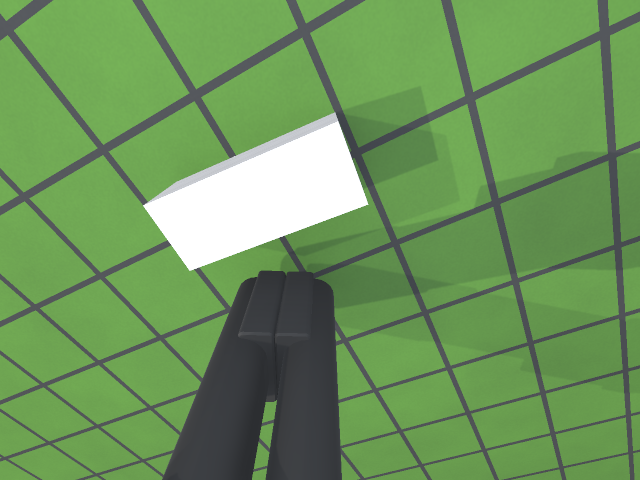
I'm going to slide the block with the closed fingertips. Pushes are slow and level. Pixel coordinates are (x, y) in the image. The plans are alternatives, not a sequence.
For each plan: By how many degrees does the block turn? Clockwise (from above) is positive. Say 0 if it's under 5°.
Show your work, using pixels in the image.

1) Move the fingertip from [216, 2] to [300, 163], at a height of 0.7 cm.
Center of mass: [262, 191]
Looking along the push, its line passes 1.3 cm left of the center of mass.
Pushing on the left turns it clockwise.
Answer: 35

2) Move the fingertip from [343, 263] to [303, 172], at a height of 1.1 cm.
Center of mass: [262, 191]
Looking along the push, its line passes 1.3 cm right of the center of mass.
Pushing on the right turns it counterclockwise.
Answer: -45

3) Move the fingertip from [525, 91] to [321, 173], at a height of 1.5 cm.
Center of mass: [262, 191]
The line of the push goes through the center of mass.
That leaves almost no lever to turn it.
Answer: 0

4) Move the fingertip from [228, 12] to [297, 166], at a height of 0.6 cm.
Center of mass: [262, 191]
Looking along the push, its line passes 1.1 cm left of the center of mass.
Pushing on the left turns it clockwise.
Answer: 34

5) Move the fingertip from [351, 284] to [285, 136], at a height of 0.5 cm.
Center of mass: [262, 191]
Looking along the push, its line passes 1.1 cm right of the center of mass.
Pushing on the right turns it counterclockwise.
Answer: -59
